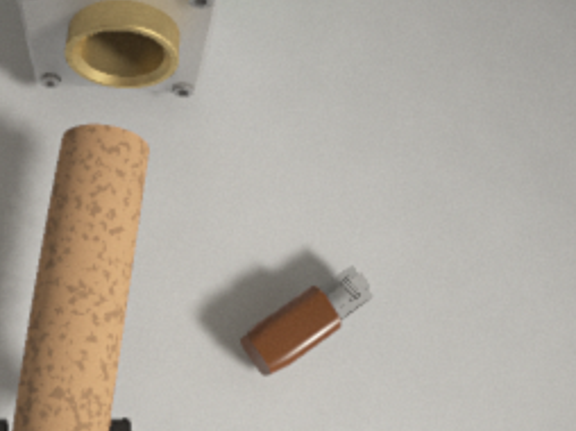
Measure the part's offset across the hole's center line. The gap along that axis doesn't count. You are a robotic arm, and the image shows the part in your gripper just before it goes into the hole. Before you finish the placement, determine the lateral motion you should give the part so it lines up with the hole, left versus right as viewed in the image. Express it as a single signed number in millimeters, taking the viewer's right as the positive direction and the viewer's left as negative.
+1.8 mm
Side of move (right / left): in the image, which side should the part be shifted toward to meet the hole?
Right
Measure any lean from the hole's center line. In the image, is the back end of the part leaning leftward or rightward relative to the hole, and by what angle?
Leftward, 3°
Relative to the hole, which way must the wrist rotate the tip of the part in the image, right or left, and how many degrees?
Left, 3 degrees
